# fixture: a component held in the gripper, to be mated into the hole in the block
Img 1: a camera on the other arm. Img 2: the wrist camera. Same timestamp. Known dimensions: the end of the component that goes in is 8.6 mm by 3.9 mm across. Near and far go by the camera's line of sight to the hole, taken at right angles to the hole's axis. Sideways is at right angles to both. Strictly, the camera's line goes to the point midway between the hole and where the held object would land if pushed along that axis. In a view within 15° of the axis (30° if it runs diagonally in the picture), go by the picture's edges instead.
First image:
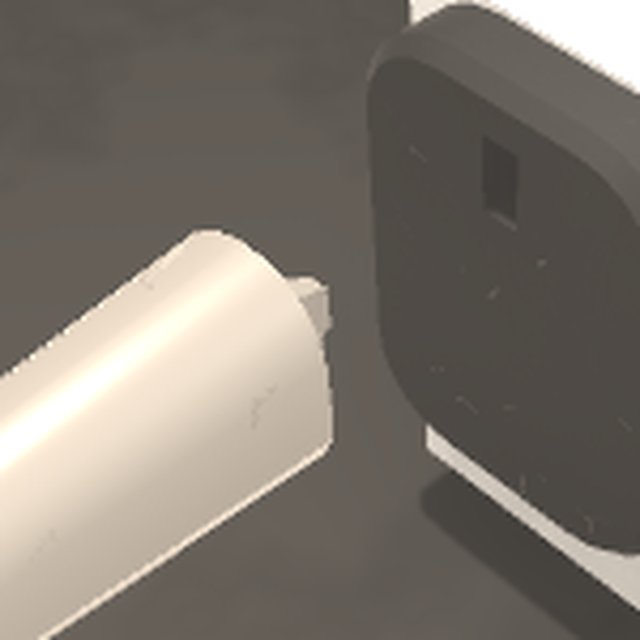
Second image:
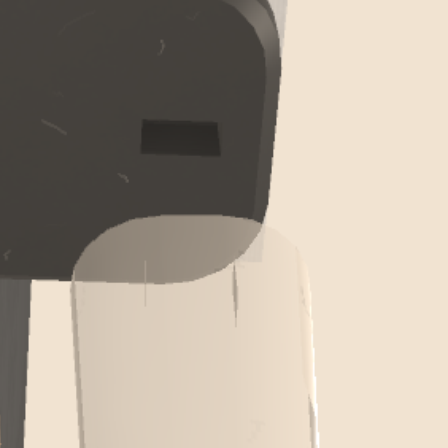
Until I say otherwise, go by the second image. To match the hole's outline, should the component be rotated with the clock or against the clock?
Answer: with

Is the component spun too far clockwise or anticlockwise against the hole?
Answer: anticlockwise

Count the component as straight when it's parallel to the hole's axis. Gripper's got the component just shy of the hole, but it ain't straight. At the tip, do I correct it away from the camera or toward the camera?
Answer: Away

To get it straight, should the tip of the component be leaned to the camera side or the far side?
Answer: Lean it 3° to the far side.
